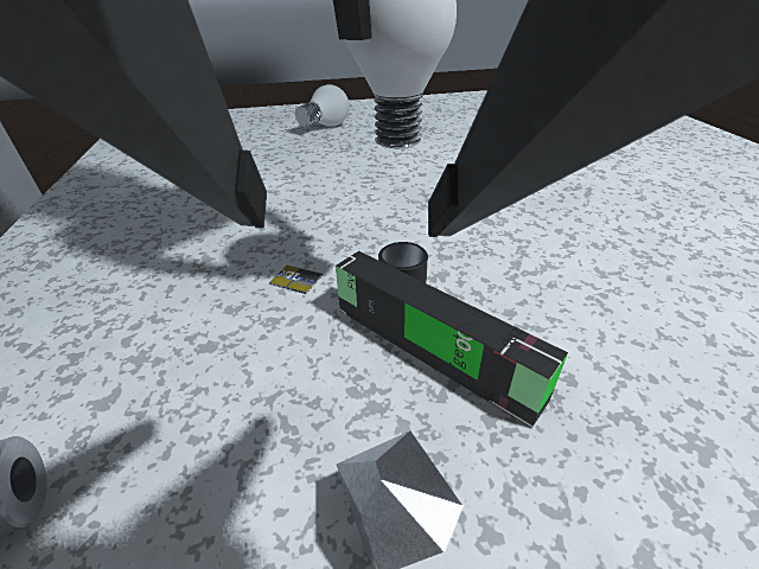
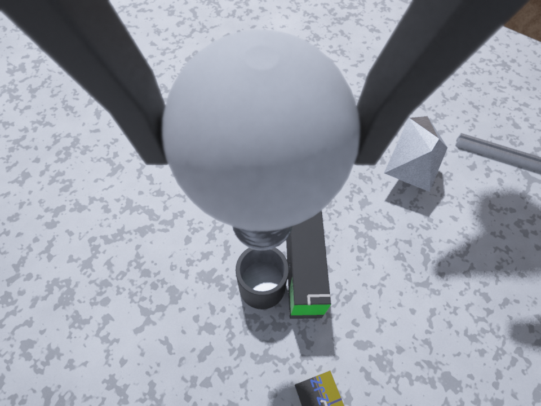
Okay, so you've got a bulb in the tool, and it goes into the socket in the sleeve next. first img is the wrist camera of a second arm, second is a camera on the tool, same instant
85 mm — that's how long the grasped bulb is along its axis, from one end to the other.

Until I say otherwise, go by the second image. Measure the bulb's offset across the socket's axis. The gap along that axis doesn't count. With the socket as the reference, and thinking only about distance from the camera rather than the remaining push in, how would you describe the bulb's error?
Closer to the camera than the target

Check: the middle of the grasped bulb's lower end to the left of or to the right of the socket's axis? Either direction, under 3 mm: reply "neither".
neither
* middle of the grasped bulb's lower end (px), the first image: (398, 141)
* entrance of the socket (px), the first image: (403, 254)
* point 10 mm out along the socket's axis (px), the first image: (403, 241)
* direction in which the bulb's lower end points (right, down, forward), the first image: [0.03, 0.79, 0.62]
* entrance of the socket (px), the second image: (262, 268)
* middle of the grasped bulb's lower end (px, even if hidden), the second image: (262, 223)
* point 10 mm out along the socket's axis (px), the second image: (262, 263)
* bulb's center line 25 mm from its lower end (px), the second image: (262, 193)
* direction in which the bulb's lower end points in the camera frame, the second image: [-0.02, 0.46, 0.89]
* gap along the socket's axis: 73.5 mm
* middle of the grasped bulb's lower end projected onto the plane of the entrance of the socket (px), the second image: (262, 276)
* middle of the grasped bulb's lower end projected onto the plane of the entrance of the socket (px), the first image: (397, 252)

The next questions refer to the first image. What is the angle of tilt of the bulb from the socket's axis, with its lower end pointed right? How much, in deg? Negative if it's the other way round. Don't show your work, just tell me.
0.4
